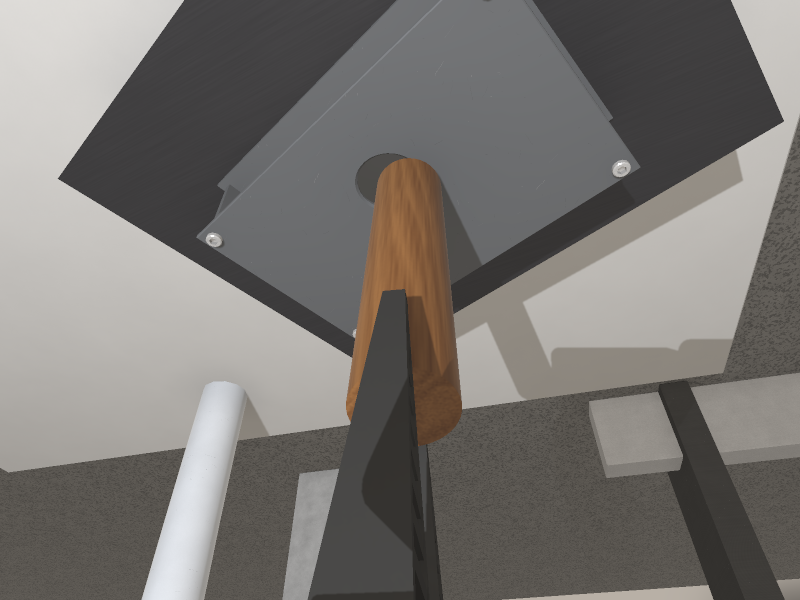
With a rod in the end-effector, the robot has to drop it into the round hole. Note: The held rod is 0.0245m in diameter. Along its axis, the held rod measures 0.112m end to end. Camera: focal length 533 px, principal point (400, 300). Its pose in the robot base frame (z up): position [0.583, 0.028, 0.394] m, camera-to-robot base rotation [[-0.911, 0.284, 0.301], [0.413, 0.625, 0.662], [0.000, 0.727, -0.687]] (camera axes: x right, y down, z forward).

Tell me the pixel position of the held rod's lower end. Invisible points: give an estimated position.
(409, 189)
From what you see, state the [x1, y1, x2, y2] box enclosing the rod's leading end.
[377, 158, 441, 218]
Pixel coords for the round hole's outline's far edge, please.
(389, 209)
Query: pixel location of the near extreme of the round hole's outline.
(389, 155)
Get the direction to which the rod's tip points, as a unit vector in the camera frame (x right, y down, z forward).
[0.02, -0.58, 0.81]
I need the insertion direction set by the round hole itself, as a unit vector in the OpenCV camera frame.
[0.00, -0.73, 0.69]
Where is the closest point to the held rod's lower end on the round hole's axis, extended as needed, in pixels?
(389, 188)
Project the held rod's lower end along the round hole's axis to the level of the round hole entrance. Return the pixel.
(409, 184)
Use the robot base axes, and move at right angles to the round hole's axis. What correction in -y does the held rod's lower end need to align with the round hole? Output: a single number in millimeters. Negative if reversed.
+3.3
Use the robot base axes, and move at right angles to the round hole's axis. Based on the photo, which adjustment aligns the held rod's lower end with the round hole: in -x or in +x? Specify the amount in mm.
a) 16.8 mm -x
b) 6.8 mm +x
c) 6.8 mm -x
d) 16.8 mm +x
b
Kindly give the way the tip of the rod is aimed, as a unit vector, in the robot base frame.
[0.06, 0.18, -0.98]
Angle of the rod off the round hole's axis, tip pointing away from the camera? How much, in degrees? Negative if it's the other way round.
+11
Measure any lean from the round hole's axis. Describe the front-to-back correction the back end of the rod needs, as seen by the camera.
Leaning away from the camera
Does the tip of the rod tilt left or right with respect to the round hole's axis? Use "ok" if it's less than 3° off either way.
ok
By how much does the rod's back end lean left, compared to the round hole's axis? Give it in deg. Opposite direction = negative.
+1
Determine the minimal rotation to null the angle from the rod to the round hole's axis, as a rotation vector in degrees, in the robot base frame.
[-11, 3, 0]
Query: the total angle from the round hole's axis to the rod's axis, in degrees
11°
